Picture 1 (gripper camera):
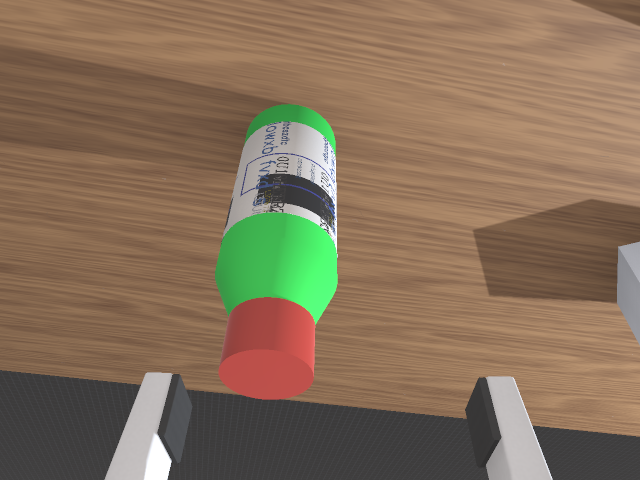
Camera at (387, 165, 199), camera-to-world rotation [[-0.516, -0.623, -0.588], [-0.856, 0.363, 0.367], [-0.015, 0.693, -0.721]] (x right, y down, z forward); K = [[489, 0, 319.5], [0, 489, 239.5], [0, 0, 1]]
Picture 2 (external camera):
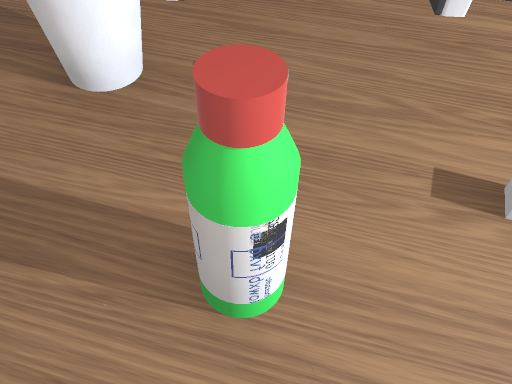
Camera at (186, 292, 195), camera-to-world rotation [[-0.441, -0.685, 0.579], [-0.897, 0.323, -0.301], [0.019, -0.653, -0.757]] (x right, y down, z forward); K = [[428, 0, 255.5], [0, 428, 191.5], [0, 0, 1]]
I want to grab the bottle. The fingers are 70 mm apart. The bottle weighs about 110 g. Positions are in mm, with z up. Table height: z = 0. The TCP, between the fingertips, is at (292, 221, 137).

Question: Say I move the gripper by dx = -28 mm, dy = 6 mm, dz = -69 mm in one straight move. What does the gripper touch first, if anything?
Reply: The bottle

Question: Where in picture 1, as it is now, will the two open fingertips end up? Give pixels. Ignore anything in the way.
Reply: (261, 262) and (442, 263)

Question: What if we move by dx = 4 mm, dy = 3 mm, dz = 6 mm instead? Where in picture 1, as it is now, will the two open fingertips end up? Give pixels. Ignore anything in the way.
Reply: (163, 409) and (460, 412)

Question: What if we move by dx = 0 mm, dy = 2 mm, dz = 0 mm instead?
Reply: (182, 391) and (464, 394)
